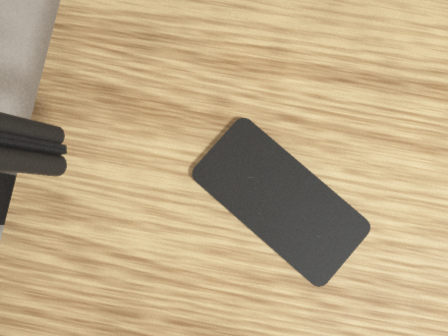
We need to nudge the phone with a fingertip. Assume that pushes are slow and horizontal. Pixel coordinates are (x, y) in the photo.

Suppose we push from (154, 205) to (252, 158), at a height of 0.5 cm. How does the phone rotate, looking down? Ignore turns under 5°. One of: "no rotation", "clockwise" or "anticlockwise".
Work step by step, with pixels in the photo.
In the photo, it goes mostly right.
The center of mass is at (280, 200).
The push's line passes above the center of mass.
Pushing right, above the center of mass, turns it clockwise.
Answer: clockwise
